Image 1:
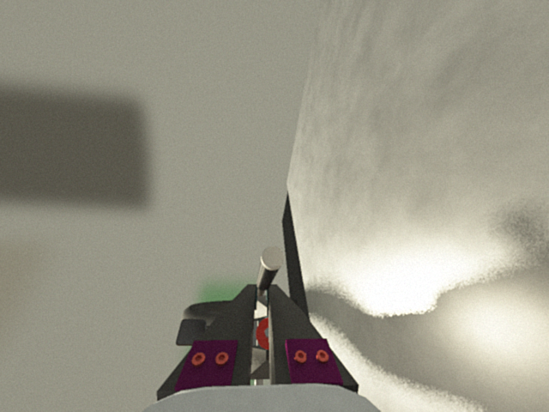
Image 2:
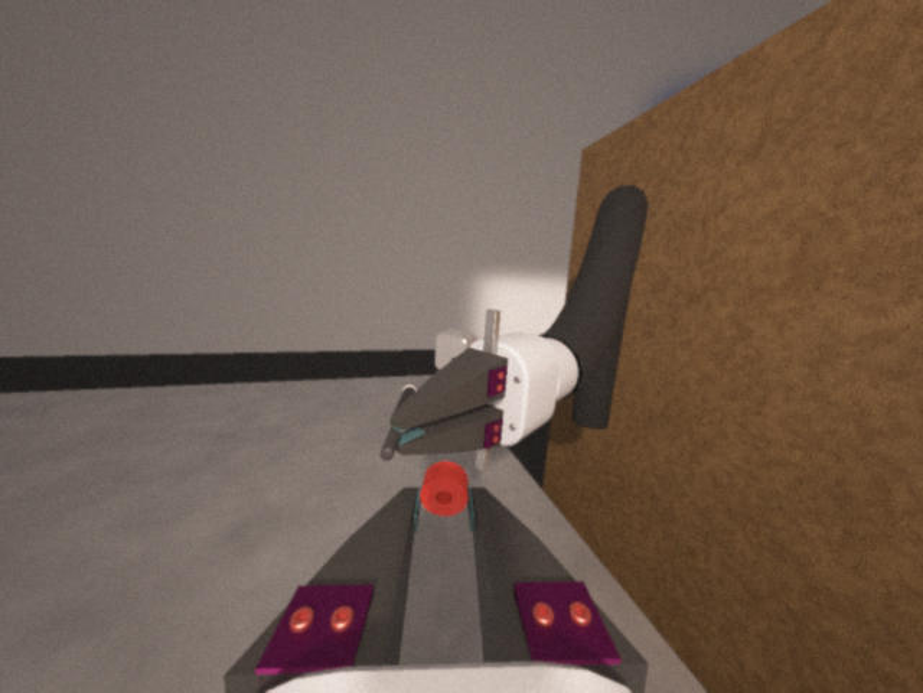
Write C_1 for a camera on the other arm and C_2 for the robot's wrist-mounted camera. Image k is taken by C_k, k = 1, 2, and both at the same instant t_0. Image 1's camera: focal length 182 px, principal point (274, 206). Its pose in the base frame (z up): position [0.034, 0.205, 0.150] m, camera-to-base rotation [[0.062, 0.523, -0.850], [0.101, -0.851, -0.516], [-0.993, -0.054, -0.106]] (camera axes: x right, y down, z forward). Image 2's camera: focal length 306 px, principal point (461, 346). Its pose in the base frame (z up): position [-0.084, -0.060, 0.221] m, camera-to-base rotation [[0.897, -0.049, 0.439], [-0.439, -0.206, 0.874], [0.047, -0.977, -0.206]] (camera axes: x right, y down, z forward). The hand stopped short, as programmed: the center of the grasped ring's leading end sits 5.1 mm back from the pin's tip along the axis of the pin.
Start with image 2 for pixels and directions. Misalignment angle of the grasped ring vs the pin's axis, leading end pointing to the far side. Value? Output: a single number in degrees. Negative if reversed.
-7.9
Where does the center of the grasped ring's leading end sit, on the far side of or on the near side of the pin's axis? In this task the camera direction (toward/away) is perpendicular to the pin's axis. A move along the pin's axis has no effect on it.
far side
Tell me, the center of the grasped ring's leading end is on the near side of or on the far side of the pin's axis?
far side
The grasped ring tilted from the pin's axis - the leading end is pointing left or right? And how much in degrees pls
3.7 deg right
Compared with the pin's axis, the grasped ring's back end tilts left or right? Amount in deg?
3.7 deg left
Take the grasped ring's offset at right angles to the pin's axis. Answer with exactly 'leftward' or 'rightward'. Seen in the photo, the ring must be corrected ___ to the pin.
leftward
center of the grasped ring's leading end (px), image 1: (268, 333)
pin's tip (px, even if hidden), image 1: (260, 292)
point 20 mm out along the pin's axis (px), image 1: (258, 296)
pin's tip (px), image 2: (386, 456)
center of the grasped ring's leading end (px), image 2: (446, 479)
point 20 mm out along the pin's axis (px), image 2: (375, 484)
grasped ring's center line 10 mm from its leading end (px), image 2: (443, 496)
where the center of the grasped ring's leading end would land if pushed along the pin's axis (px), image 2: (446, 472)
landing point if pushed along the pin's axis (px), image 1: (269, 333)
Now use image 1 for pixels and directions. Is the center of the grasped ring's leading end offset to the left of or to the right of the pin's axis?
right
